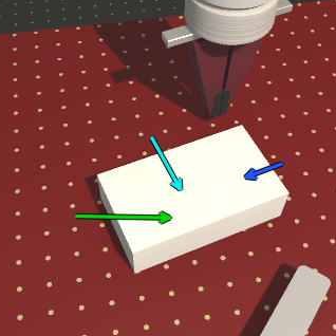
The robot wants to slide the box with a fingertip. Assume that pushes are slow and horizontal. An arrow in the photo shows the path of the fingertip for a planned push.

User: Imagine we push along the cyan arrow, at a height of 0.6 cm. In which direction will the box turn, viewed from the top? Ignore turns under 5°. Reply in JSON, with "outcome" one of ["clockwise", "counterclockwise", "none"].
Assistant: {"outcome": "none"}
